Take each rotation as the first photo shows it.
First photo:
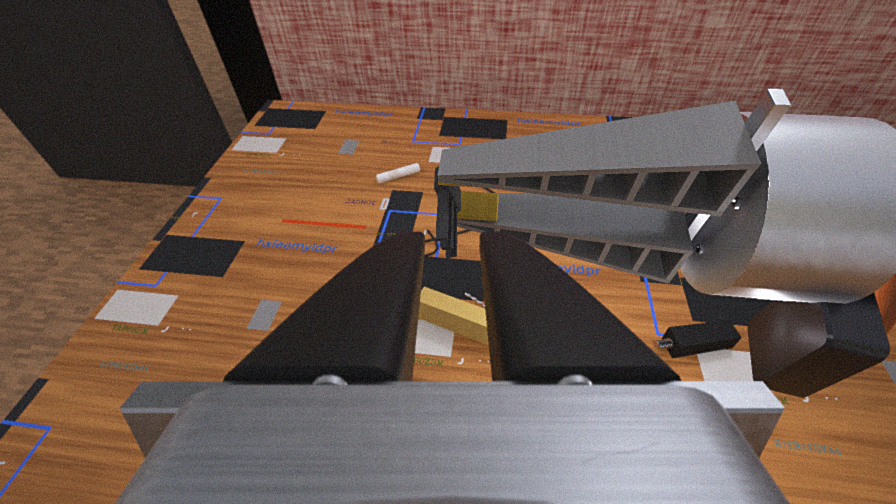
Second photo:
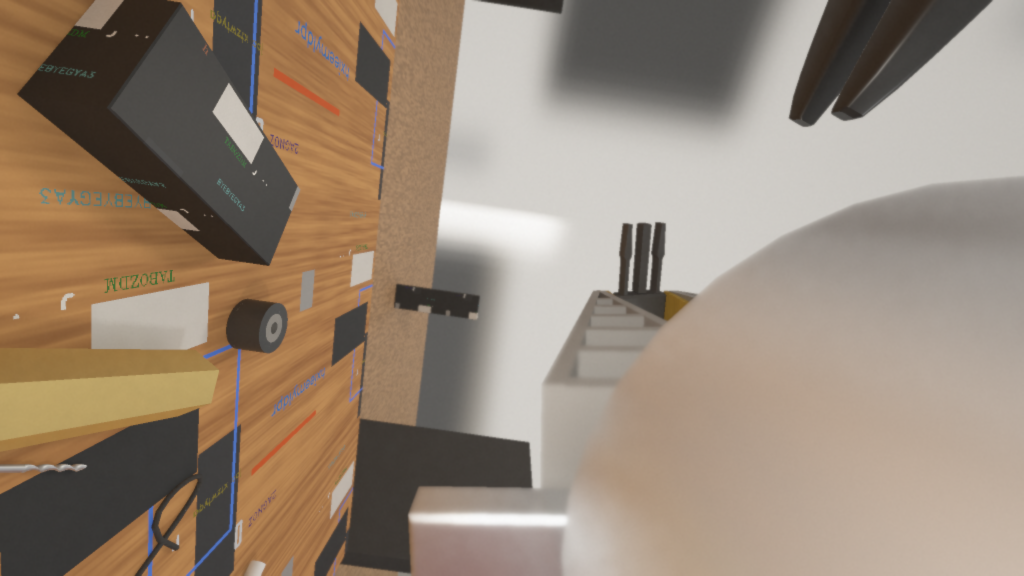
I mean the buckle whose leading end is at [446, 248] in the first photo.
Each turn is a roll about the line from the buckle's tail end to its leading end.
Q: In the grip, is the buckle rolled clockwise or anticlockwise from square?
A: Anticlockwise
